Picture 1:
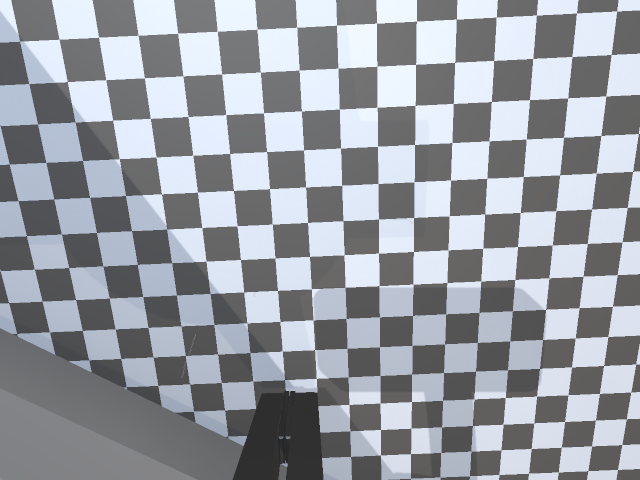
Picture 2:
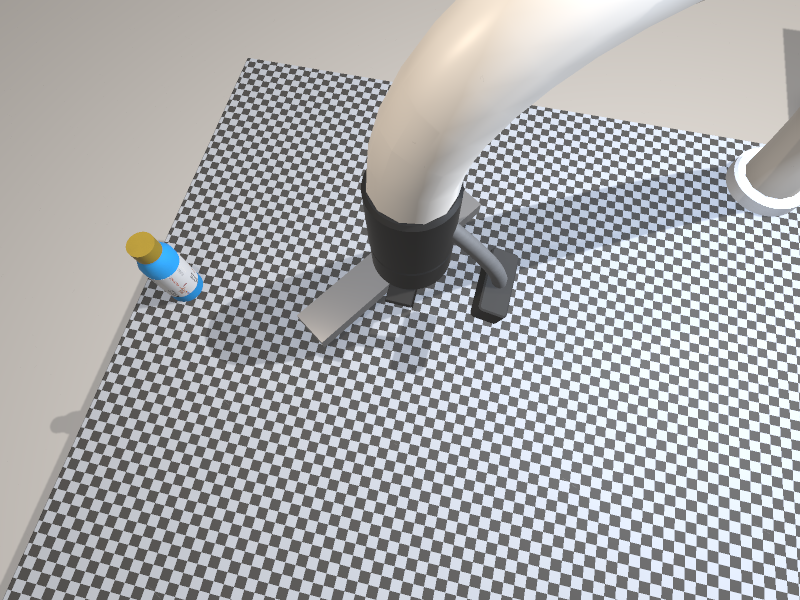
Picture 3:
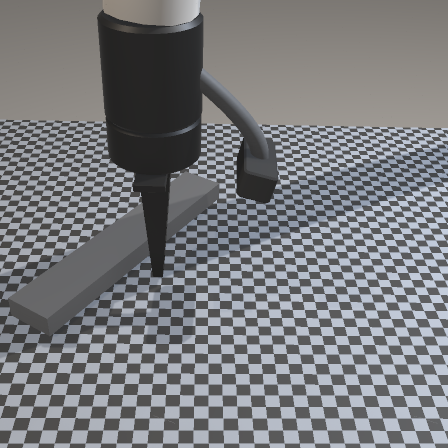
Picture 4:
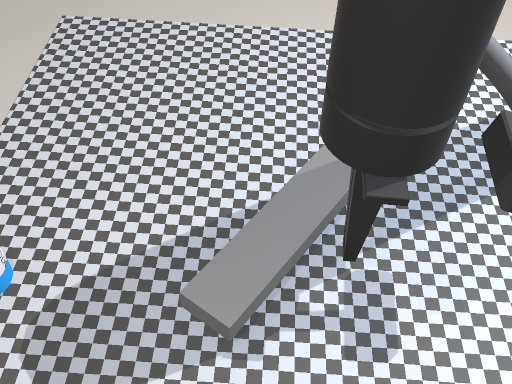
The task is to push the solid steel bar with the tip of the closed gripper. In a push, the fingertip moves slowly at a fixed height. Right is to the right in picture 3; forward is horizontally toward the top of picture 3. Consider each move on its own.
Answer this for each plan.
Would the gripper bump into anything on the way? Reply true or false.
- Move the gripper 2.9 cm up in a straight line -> false
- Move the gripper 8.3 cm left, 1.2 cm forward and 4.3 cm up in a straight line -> false
